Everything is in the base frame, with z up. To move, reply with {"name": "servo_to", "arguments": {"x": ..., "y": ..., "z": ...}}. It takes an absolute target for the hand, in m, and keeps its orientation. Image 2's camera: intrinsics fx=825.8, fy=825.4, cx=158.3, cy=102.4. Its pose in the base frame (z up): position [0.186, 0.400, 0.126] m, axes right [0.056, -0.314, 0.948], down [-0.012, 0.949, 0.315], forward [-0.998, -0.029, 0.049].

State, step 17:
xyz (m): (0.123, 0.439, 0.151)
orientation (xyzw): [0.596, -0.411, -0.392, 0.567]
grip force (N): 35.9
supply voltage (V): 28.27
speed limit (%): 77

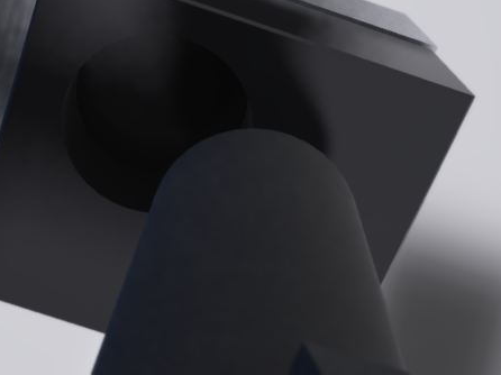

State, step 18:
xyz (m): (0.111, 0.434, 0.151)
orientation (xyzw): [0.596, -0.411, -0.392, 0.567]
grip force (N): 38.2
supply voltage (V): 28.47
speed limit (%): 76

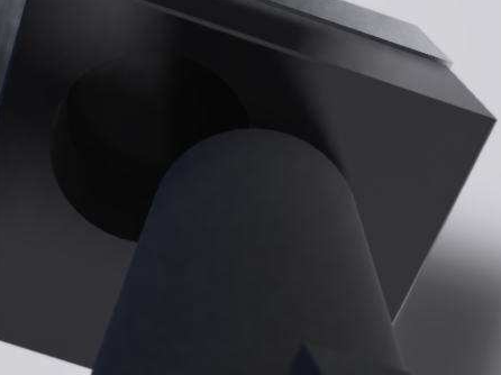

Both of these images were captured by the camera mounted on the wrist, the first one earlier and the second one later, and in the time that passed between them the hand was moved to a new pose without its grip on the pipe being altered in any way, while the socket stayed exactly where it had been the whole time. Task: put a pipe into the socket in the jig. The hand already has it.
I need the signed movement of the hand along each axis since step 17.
(-0.012, -0.005, 0.000)
